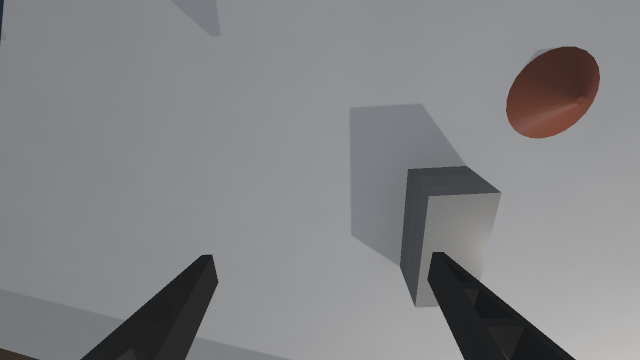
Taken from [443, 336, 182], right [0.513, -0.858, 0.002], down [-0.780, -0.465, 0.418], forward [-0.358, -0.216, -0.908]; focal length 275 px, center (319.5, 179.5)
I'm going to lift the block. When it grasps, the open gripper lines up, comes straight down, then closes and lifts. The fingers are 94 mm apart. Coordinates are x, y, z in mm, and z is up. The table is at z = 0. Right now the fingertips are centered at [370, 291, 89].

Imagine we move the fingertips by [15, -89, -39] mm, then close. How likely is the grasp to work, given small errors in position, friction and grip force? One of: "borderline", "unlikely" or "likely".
unlikely

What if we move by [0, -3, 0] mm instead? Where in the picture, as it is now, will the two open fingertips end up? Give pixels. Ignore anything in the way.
[221, 271] and [435, 268]

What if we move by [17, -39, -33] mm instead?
[312, 233] and [482, 231]
